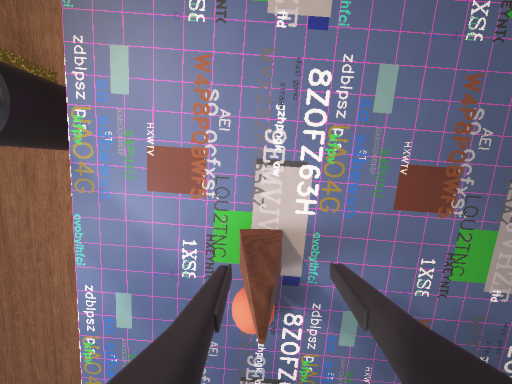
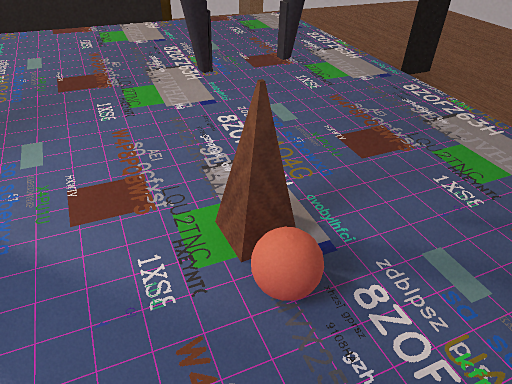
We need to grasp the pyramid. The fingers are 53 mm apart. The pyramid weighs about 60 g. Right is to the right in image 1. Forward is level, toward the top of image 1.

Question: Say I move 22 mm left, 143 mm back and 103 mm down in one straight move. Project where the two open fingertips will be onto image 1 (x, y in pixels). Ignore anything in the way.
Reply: (227, 340) and (273, 340)

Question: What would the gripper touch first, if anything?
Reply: Nothing

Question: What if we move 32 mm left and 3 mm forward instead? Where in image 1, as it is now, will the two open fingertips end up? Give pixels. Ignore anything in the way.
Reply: (173, 264) and (270, 263)

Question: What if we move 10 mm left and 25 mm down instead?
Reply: (222, 251) and (301, 249)

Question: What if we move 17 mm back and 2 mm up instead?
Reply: (231, 301) and (329, 300)

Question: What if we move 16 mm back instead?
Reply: (232, 297) and (328, 296)

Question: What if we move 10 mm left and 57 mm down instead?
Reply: (229, 234) and (293, 233)

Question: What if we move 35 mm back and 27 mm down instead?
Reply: (237, 298) and (314, 297)

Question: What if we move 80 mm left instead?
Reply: (87, 269) and (182, 268)
